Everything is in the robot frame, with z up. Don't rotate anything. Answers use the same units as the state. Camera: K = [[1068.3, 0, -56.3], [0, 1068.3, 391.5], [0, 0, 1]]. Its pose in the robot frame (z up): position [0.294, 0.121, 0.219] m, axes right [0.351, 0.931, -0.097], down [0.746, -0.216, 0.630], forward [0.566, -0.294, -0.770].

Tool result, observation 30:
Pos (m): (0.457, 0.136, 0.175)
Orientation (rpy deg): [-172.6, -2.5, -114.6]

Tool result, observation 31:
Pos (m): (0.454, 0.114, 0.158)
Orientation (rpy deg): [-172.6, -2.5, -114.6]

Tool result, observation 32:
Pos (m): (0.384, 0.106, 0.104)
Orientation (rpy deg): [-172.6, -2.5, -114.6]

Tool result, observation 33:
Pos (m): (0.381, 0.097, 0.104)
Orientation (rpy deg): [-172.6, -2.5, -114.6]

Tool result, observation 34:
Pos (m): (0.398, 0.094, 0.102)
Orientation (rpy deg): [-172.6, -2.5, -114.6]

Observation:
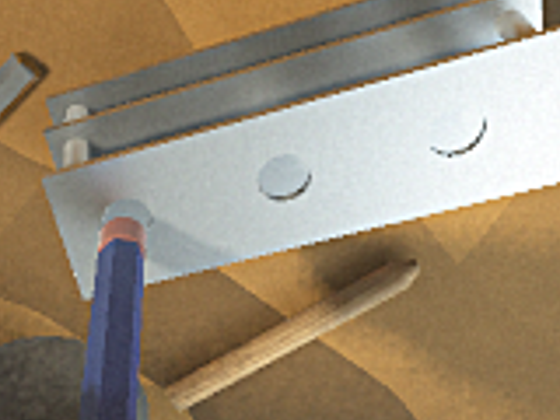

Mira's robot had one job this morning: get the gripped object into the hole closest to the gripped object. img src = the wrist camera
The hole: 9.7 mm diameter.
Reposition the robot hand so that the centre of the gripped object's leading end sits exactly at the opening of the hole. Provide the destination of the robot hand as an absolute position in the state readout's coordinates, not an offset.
(0.397, 0.095, 0.098)
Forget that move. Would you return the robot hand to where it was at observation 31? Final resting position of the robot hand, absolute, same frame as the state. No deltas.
(0.454, 0.114, 0.158)
